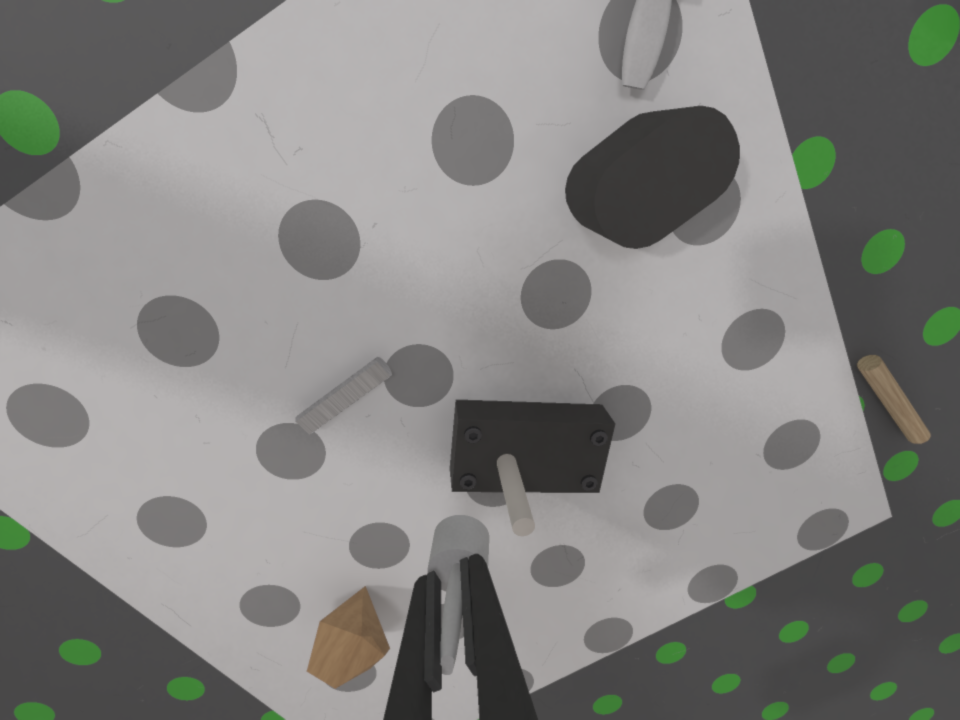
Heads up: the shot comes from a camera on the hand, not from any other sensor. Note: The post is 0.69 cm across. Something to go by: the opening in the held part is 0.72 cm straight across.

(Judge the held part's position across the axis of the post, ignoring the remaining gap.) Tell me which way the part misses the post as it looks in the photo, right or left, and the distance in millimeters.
Left, 18.4 millimeters
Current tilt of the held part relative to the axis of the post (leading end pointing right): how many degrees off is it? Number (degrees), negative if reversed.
9
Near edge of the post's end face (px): (522, 518)
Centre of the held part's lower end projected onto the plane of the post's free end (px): (461, 532)
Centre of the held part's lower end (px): (461, 536)
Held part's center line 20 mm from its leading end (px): (455, 592)
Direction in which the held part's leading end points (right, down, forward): [0.05, -0.40, 0.91]
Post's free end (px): (523, 527)
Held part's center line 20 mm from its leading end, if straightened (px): (467, 592)
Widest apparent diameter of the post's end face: 23 px
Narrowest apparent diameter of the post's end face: 18 px
